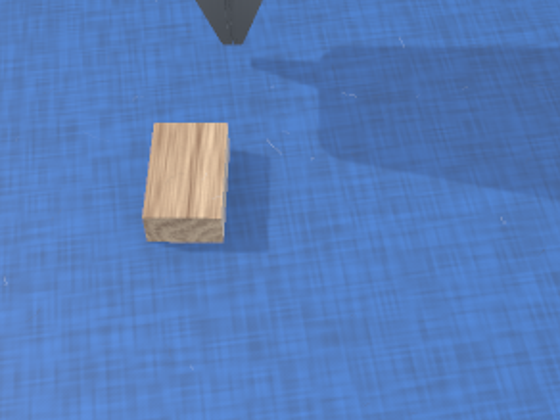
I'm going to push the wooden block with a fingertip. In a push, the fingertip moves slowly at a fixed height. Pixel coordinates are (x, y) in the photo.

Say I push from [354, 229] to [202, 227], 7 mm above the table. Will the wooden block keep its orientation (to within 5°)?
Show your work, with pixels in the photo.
In the photo, it goes mostly left.
The center of mass is at [188, 181].
The push's line passes below the center of mass.
Pushing left, below the center of mass, turns it clockwise.
Answer: No
